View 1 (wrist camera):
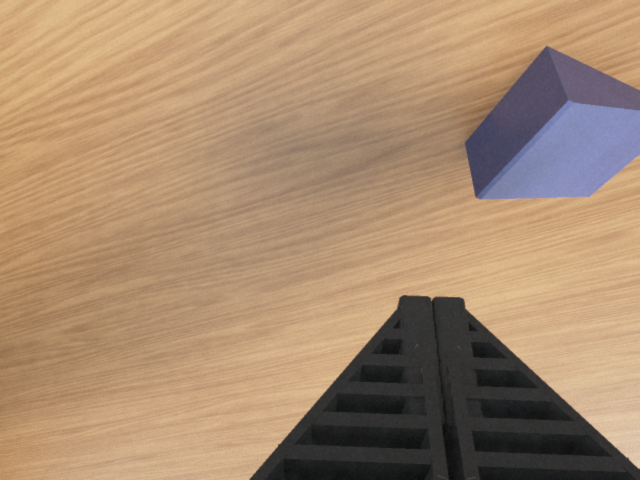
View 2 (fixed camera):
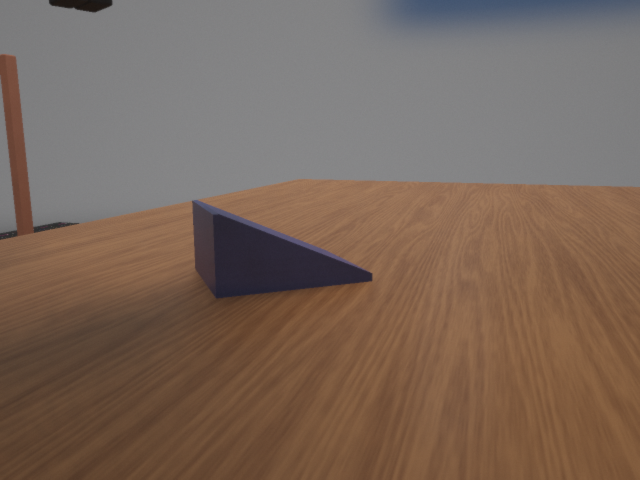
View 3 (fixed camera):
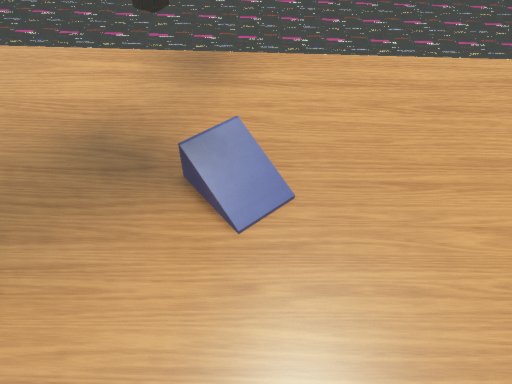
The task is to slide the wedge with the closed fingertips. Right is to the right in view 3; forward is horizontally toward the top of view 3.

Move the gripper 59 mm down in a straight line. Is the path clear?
Yes.
